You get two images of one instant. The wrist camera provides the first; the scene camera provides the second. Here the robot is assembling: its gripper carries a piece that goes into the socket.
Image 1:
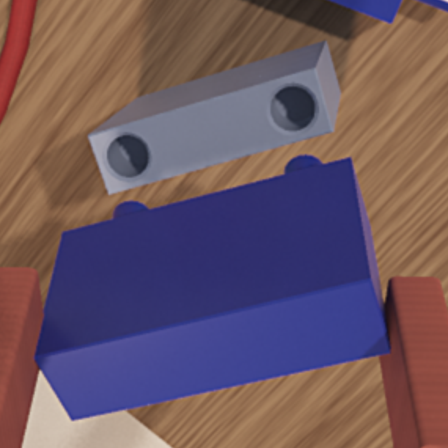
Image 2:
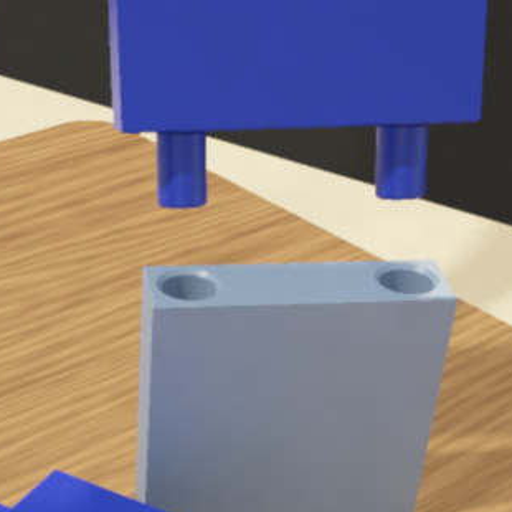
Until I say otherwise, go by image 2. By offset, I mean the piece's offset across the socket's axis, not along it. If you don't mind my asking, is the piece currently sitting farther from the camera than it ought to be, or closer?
farther

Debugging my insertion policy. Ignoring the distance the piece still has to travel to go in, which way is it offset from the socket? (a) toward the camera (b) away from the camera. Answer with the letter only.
b

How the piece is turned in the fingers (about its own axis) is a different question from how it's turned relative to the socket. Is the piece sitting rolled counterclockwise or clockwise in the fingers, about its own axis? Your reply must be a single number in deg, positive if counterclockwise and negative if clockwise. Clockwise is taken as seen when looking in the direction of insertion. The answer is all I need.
19

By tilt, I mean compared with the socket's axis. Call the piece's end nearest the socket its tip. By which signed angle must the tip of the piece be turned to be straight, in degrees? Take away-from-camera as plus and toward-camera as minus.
+19°

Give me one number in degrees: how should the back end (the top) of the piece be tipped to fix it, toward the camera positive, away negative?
+19°

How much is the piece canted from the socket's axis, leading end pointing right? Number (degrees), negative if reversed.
6

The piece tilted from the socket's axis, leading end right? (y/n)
yes
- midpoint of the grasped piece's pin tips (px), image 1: (216, 193)
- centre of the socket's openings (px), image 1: (207, 134)
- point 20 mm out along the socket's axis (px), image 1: (191, 154)
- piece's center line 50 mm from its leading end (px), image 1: (211, 355)
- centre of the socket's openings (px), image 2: (299, 281)
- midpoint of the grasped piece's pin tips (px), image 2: (291, 202)
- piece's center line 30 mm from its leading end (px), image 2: (293, 14)
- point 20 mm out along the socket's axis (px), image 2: (312, 169)
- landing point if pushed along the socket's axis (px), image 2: (286, 250)
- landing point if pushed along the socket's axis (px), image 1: (222, 182)
